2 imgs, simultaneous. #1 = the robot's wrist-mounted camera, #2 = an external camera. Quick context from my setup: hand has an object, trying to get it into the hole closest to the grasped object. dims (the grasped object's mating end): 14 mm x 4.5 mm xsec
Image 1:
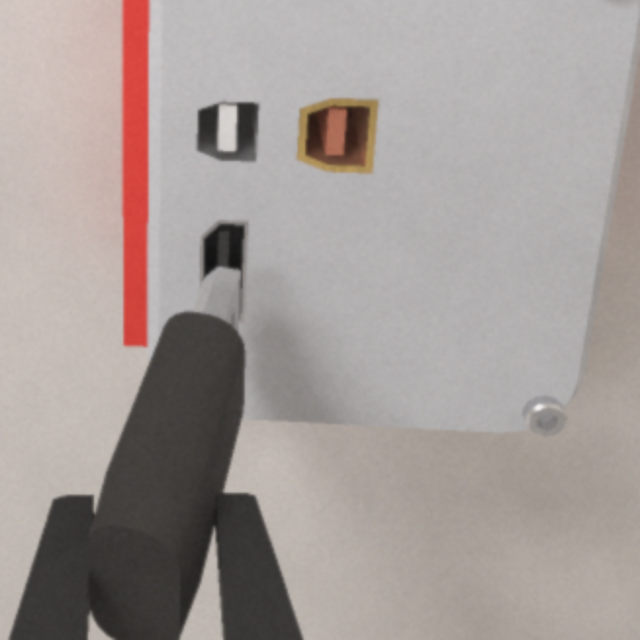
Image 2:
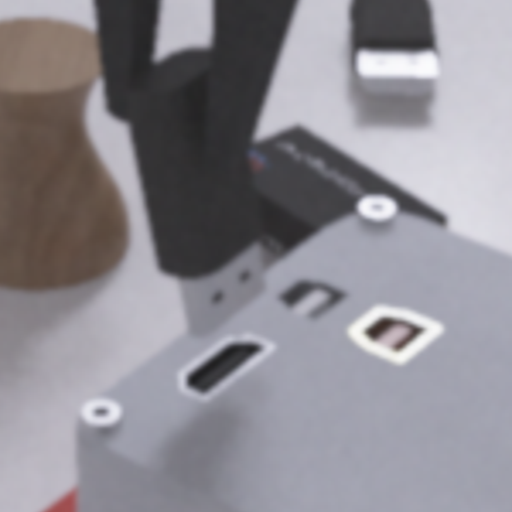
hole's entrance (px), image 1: (222, 271)
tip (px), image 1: (221, 313)
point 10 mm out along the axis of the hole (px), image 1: (223, 326)
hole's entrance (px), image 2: (221, 365)
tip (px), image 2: (223, 312)
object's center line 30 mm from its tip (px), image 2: (182, 105)
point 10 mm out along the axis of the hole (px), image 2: (223, 302)
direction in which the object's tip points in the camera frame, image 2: [0.17, 0.85, 0.49]
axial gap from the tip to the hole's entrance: 0.8 cm
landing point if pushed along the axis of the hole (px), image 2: (221, 363)
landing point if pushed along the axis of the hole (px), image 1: (221, 269)
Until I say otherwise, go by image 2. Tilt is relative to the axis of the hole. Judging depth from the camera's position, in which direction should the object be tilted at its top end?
Toward the camera's position
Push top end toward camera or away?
toward
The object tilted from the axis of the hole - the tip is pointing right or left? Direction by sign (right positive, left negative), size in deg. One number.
11
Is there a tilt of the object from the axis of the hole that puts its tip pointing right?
yes
